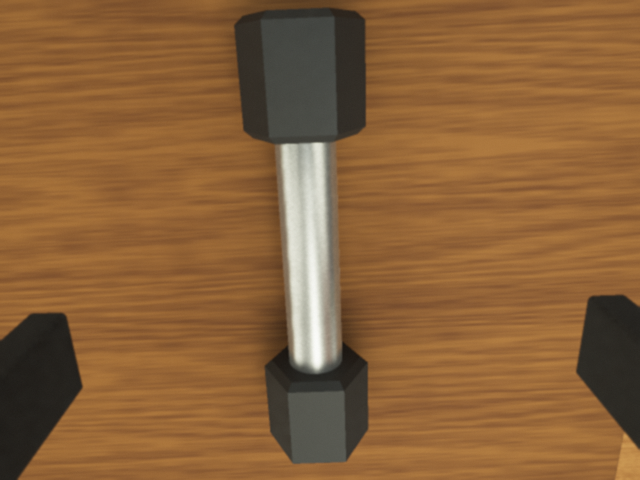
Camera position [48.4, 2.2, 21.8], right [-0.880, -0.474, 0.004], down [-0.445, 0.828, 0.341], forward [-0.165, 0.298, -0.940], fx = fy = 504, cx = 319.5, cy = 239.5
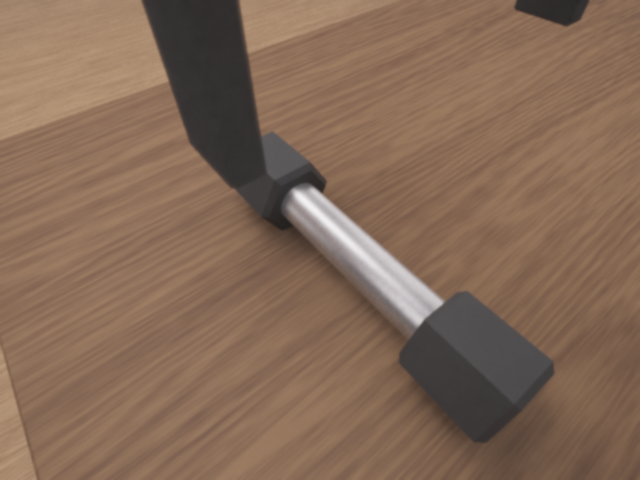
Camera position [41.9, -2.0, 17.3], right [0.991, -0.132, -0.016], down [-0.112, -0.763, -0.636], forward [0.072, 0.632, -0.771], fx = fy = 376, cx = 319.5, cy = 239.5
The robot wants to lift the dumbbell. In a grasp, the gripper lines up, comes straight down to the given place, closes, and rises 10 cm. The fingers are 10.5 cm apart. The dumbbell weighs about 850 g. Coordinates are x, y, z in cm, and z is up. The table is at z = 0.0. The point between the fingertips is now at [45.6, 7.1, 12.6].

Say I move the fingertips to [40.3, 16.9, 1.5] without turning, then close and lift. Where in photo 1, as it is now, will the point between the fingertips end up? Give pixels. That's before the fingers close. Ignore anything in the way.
[322, 419]

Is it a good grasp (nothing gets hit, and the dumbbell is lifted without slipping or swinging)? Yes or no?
No

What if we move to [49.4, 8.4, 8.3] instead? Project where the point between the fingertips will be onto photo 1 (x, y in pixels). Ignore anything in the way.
[185, 244]

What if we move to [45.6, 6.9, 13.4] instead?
[332, 356]

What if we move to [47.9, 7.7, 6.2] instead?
[253, 221]

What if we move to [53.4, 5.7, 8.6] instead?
[77, 88]
